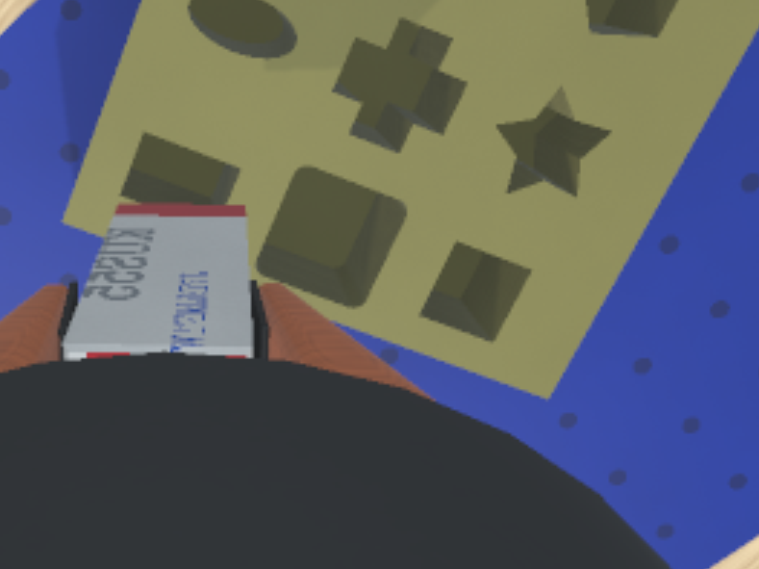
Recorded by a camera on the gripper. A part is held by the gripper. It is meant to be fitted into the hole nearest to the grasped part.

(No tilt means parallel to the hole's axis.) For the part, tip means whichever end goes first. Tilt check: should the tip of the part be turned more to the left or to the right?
left
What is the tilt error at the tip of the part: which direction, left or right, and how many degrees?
Right, 3°
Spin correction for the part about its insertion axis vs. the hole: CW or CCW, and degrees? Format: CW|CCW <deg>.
CW 21
